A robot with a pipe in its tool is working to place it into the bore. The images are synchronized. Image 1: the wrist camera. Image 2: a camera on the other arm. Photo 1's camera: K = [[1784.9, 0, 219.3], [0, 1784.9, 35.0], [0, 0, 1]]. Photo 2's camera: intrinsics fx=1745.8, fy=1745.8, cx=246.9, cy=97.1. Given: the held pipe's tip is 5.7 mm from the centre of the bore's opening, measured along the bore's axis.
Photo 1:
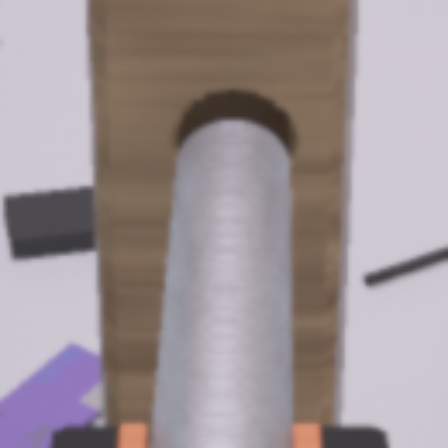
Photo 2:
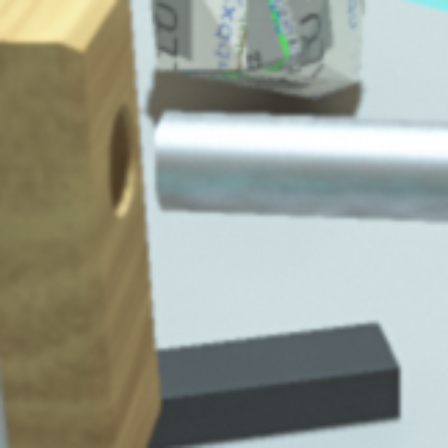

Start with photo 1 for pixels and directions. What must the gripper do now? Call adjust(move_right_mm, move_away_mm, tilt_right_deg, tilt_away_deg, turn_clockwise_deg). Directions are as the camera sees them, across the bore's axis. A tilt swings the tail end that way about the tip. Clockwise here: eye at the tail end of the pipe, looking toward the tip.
adjust(0.1, 0.0, 0, 0, 0)
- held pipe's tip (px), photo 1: (233, 169)
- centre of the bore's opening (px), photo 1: (234, 142)
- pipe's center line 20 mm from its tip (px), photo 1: (228, 273)
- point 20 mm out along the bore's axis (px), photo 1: (231, 241)
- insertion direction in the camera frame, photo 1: [0.02, -0.47, 0.88]
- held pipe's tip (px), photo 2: (165, 161)
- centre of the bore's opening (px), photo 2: (122, 160)
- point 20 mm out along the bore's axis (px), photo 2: (273, 165)
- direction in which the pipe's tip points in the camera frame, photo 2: [-0.99, -0.03, 0.17]
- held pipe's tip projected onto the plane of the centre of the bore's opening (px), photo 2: (122, 160)
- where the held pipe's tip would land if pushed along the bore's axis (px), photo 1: (233, 142)
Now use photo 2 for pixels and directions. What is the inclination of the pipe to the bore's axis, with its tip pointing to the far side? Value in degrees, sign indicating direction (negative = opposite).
0
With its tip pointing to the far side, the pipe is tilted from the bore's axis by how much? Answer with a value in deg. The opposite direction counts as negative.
0
